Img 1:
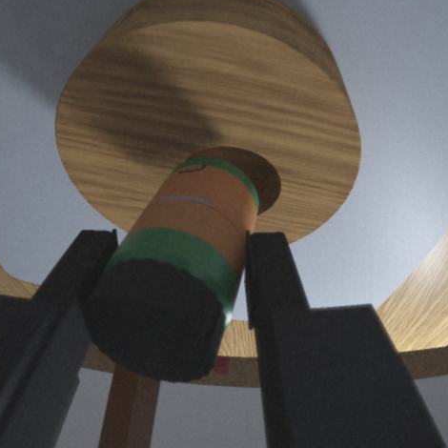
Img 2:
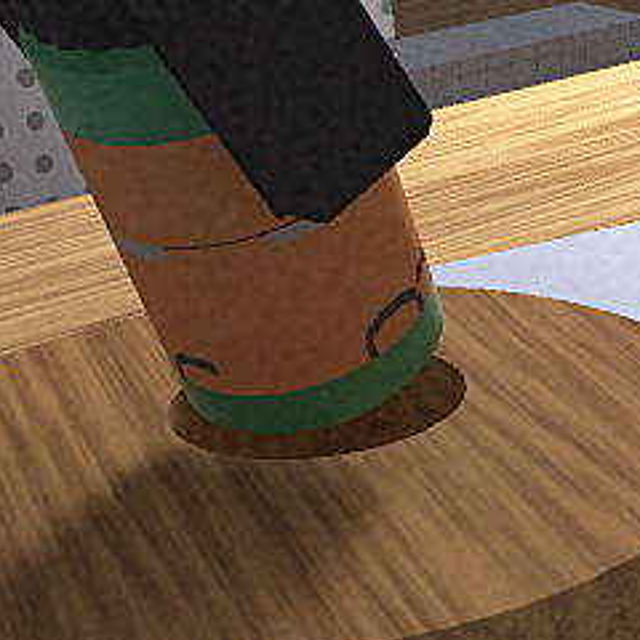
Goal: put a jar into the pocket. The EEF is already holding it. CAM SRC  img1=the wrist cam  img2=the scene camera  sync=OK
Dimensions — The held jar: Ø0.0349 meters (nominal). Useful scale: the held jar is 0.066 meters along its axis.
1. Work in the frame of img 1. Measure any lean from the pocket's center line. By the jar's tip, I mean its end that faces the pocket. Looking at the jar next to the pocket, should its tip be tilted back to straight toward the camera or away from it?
Its tip should be tilted back toward the camera.

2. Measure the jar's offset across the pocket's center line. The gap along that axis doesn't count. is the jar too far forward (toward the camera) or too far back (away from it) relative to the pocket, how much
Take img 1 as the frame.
too far forward, 1 mm

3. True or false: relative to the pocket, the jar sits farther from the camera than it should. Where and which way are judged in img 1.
False

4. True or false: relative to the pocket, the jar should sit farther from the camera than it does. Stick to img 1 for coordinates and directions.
True

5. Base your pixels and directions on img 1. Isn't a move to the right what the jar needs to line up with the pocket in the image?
Yes

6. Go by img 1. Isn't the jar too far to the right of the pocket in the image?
No

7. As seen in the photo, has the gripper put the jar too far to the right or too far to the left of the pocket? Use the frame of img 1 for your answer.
It has put it too far to the left.

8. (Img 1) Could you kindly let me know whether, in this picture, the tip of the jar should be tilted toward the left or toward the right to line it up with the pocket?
The tip should be tilted toward the left.

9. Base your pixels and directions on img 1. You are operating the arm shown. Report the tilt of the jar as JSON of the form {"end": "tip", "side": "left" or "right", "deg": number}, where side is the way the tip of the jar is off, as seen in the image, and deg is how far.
{"end": "tip", "side": "right", "deg": 9}

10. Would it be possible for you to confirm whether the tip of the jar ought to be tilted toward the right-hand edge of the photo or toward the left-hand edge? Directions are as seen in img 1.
It ought to be tilted toward the left-hand edge.
